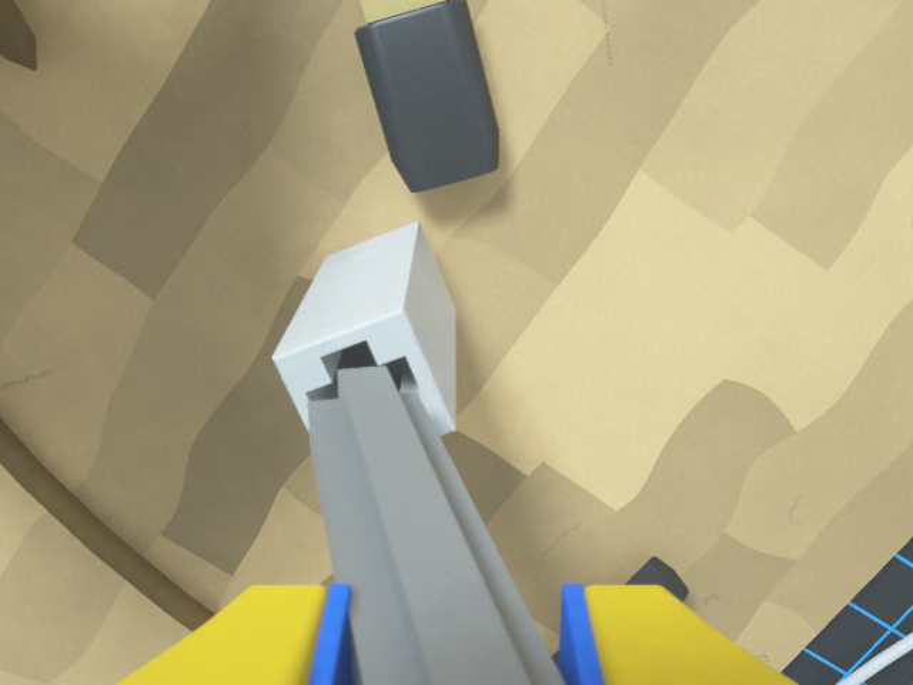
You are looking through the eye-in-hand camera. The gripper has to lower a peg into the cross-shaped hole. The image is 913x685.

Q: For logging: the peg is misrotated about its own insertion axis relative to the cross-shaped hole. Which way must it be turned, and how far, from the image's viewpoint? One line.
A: counterclockwise 21 degrees

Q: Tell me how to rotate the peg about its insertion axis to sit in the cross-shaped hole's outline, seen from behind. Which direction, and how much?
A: Counterclockwise, 21 degrees

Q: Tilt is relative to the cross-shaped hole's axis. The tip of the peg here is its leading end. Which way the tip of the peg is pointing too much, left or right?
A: It points too much to the left.

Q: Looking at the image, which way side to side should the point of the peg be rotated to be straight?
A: Right

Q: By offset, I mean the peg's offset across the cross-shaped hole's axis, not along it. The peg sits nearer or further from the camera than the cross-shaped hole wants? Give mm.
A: Further, 0.6 mm.

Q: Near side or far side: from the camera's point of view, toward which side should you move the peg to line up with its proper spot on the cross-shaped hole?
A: Near side

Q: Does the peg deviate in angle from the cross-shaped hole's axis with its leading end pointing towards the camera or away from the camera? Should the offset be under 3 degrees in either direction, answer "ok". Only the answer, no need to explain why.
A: away

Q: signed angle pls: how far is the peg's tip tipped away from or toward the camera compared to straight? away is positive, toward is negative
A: +4°
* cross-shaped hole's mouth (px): (364, 395)
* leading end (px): (363, 417)
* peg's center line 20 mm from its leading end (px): (388, 491)
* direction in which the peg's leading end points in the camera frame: [-0.23, -0.32, 0.92]
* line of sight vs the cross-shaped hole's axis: 24 degrees
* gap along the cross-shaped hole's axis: 5.4 mm
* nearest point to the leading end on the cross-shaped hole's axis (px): (360, 412)
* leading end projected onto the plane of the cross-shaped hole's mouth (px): (367, 400)
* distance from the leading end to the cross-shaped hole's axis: 0.8 mm
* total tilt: 13 degrees
